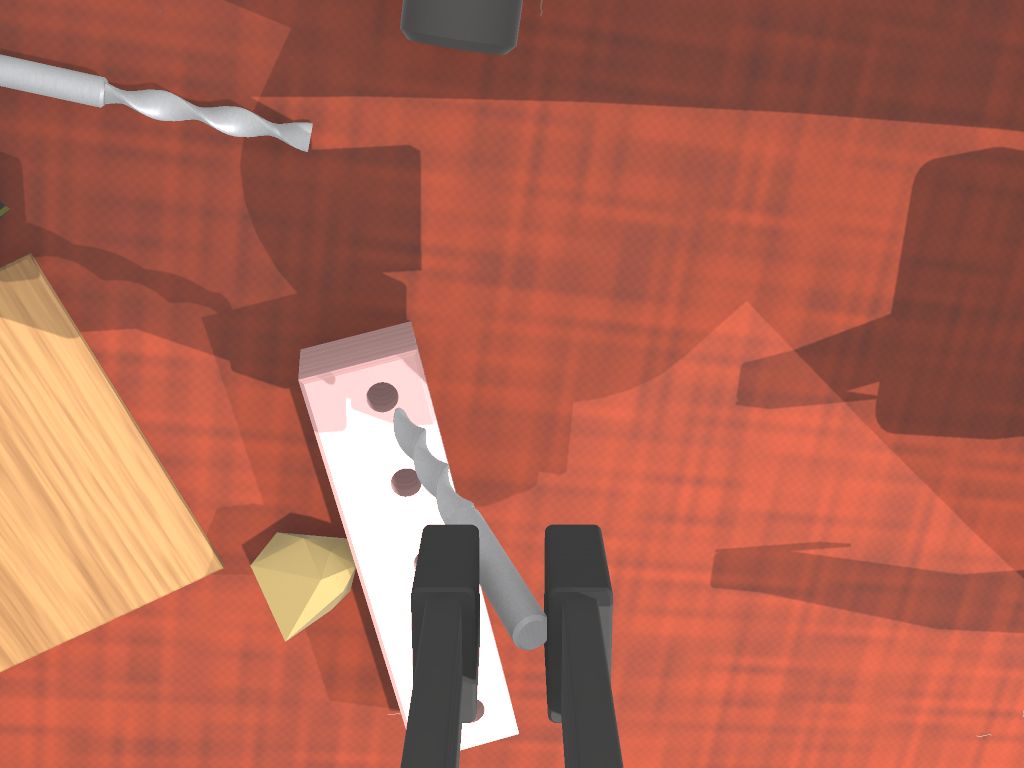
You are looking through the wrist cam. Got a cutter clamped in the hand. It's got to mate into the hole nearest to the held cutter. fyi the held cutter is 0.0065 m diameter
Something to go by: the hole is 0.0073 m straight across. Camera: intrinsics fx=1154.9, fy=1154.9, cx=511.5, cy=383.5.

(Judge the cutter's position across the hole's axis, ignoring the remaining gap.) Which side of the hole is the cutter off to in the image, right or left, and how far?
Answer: Right, 4 mm
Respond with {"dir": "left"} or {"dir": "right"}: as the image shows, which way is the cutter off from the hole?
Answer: {"dir": "right"}
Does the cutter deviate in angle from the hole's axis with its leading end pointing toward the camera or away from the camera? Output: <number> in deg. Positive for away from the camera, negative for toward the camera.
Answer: -5.2
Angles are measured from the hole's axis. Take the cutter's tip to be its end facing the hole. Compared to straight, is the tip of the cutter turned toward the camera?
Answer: Yes
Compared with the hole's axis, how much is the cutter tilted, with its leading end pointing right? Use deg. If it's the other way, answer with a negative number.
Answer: -10.6
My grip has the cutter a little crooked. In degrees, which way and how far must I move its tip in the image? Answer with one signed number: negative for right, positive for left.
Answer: -10.6°
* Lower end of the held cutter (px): [402, 420]
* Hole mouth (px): [382, 397]
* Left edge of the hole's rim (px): [366, 399]
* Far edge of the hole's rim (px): [384, 412]
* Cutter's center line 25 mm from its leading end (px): [434, 472]
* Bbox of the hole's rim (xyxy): [366, 382, 398, 412]
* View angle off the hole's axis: 20.4 degrees
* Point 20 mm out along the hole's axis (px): [386, 430]
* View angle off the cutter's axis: 28.8 degrees
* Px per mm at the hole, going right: 4.4
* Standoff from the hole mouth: 16 mm
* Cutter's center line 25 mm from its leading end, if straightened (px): [409, 467]
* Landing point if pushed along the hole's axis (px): [398, 394]
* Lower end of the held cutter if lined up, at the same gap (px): [385, 422]
